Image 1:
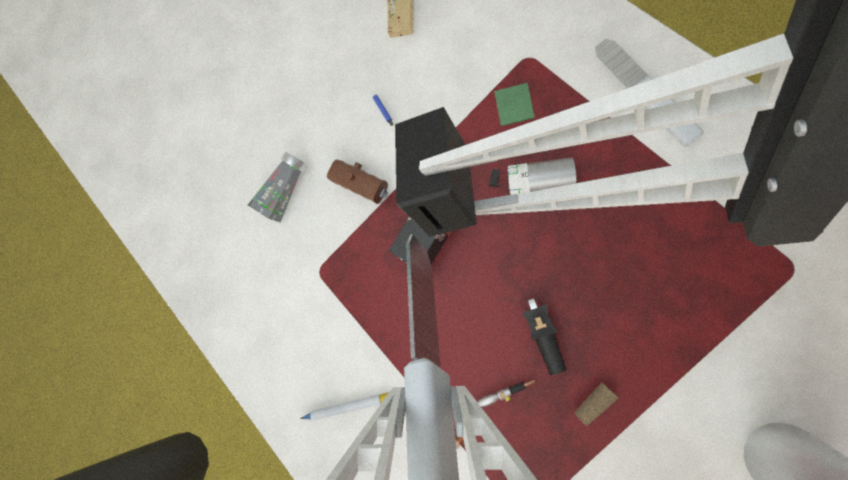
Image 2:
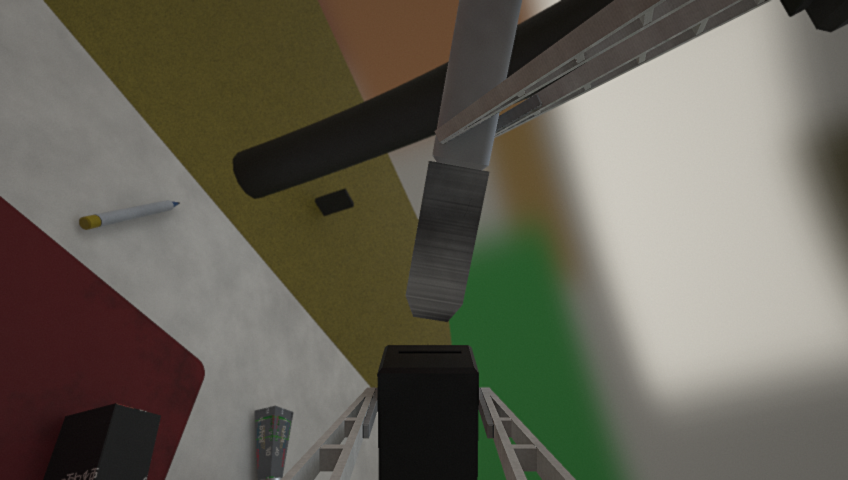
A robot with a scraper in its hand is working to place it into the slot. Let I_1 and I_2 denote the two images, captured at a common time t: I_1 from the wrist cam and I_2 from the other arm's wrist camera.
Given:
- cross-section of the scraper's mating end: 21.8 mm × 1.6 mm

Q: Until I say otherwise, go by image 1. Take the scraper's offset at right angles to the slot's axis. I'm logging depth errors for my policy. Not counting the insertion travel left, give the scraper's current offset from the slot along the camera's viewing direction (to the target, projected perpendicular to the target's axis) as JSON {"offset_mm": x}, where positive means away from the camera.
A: {"offset_mm": 2}
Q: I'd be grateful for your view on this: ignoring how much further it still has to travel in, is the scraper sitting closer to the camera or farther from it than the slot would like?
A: farther
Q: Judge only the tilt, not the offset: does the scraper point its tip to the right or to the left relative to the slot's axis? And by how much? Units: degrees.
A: Left, 1°
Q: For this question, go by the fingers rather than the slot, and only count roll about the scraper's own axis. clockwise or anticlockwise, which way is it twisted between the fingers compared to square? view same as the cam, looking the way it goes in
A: anticlockwise
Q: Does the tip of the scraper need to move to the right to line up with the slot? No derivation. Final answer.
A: Yes
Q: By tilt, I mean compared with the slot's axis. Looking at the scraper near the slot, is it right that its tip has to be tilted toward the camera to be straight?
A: Yes
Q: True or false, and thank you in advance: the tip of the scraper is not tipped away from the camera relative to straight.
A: False
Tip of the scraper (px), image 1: [418, 242]
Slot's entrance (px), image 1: [431, 218]
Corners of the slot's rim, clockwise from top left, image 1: [417, 207], [423, 205], [443, 228], [438, 229]
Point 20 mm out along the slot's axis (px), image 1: [433, 258]
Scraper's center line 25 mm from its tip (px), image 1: [421, 289]
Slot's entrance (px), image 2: [429, 351]
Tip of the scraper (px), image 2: [430, 319]
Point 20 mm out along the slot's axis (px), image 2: [430, 298]
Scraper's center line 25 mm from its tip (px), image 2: [442, 256]
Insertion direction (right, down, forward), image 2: [0.00, 0.99, 0.11]
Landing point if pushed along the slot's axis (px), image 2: [430, 345]
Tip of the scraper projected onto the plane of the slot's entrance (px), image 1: [417, 221]
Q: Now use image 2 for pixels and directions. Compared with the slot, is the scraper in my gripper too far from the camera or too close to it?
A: It's too far from the camera.
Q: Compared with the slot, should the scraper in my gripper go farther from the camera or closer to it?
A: It should go closer to the camera.
